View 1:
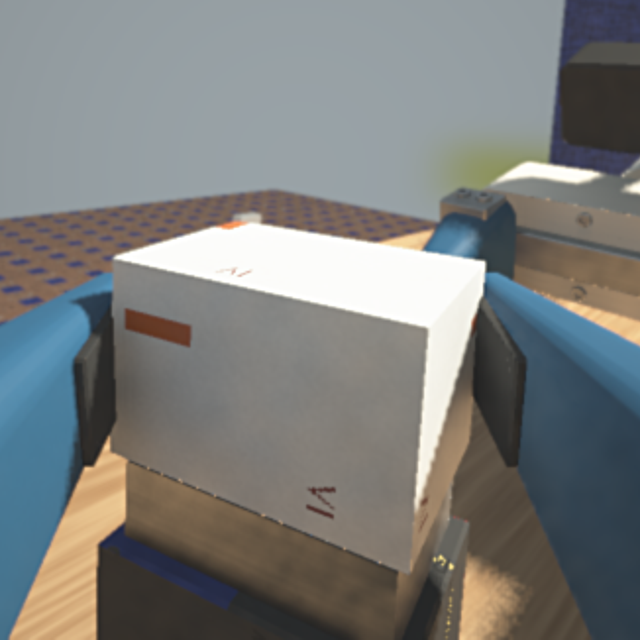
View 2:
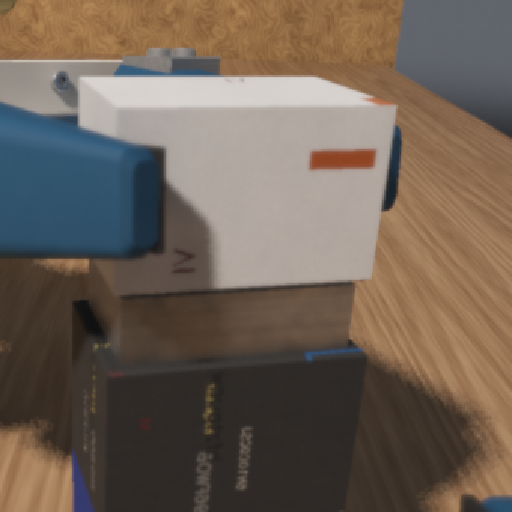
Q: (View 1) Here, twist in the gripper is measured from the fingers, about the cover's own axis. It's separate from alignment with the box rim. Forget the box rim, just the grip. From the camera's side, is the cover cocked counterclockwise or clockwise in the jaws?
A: clockwise

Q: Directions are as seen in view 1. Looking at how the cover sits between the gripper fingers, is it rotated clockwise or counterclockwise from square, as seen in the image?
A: Clockwise
